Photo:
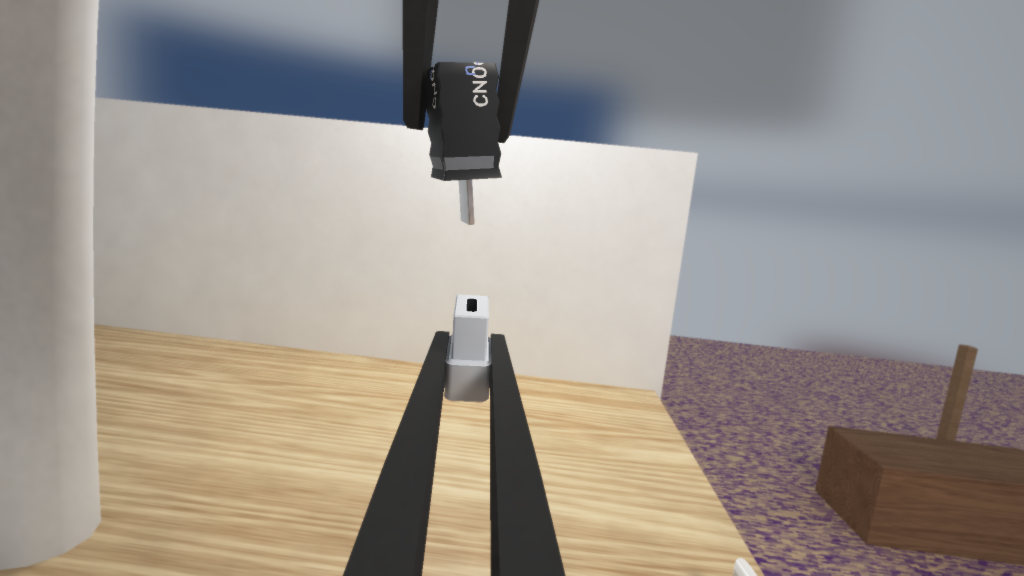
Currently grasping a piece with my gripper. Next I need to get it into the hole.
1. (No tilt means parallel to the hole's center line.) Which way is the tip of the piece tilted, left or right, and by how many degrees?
Right, 6 degrees
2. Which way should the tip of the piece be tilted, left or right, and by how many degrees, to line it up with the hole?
Left, 6 degrees
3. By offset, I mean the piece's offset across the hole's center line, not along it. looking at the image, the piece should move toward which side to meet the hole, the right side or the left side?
the right side
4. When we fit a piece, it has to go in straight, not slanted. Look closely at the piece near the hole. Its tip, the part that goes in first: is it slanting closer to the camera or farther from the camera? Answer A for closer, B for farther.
A
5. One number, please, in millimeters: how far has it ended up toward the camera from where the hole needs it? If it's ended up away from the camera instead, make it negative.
-1.6 mm
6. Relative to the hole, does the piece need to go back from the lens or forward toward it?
Forward toward the lens, 1.6 mm.
